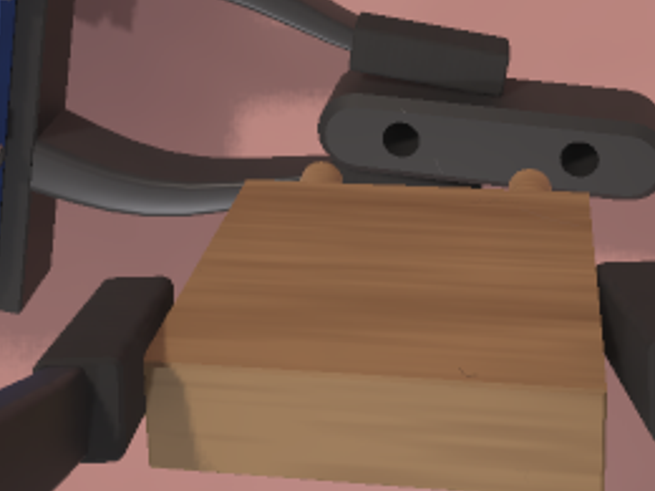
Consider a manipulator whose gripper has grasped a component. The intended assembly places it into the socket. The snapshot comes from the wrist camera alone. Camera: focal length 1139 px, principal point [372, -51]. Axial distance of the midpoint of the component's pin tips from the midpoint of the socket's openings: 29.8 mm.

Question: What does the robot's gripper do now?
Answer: Tilt the component's back end 2.0 degrees away from the camera, pivoting on its tip. Twist it 4.1 degrees clockwise, as seen from its back end. Shift the component 9.2 mm right and 6.1 mm away from the camera. Then push it straight in.
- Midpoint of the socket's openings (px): [489, 149]
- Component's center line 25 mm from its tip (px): [406, 263]
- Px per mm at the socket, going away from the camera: 5.1
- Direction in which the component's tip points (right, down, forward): [0.14, -0.23, 0.96]
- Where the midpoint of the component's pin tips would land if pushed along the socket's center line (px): [445, 107]
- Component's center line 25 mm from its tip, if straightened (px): [402, 267]
